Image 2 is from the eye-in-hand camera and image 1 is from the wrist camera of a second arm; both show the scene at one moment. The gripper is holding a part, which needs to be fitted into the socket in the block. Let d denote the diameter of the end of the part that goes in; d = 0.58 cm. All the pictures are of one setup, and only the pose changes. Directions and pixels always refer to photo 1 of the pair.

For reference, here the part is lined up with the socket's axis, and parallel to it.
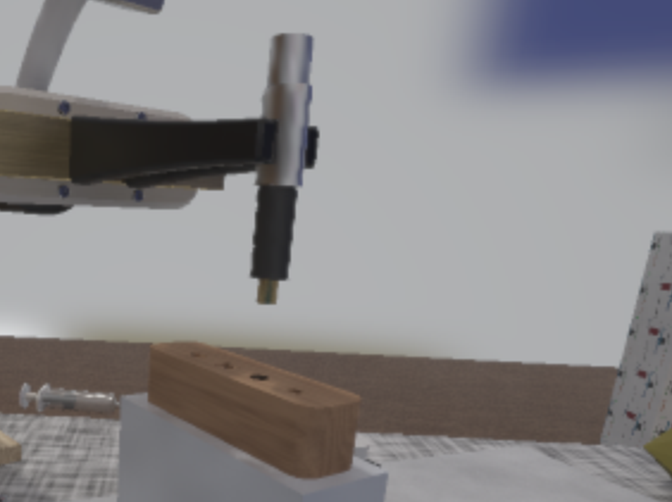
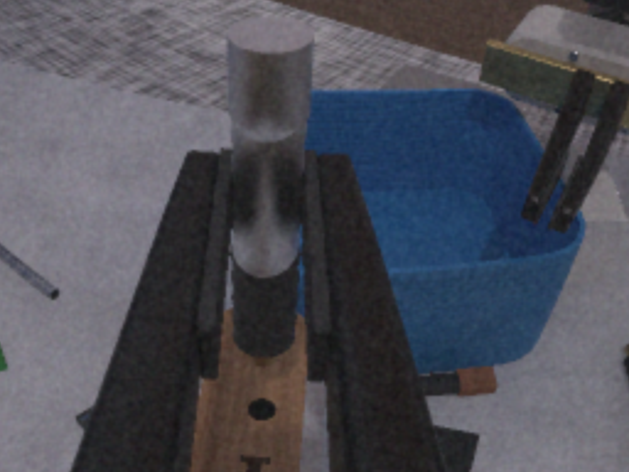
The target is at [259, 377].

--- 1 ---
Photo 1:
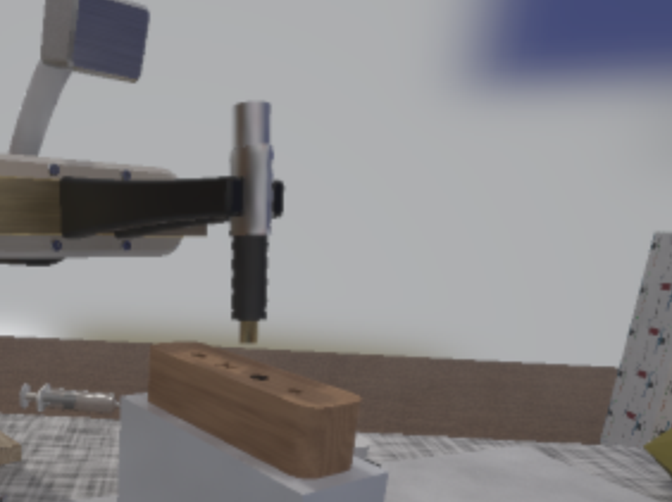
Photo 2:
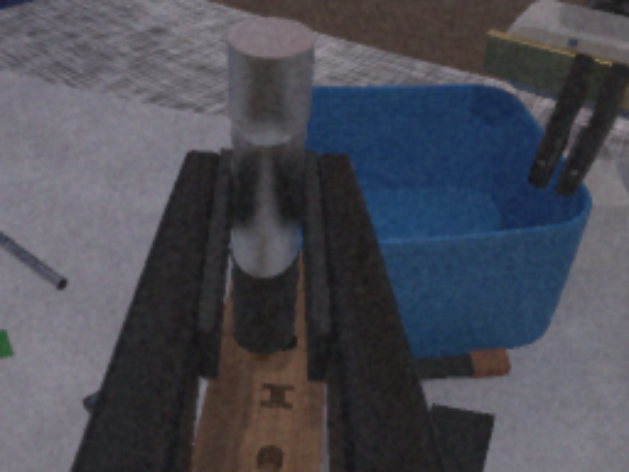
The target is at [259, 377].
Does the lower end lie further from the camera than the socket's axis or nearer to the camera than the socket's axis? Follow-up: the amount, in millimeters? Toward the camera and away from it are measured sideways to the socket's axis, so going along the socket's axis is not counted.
Further, 9.8 mm

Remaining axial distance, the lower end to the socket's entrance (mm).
8.3 mm
